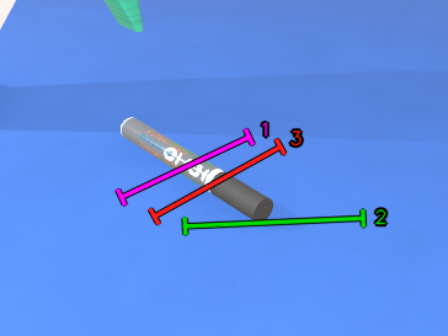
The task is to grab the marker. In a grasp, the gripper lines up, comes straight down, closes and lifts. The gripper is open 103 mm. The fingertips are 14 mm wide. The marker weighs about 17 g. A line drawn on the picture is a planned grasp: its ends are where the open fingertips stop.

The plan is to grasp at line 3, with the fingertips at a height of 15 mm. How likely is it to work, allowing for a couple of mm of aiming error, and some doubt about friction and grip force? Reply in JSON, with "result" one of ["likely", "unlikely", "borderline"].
{"result": "unlikely"}
